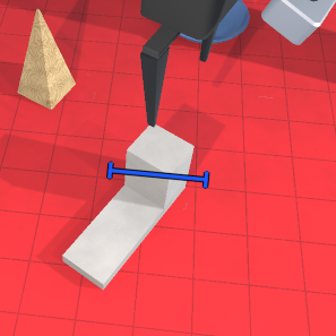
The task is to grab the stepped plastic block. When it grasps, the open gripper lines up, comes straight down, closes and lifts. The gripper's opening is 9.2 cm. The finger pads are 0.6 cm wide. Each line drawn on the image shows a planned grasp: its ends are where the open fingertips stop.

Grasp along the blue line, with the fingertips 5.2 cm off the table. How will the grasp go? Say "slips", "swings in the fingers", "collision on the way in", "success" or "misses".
slips
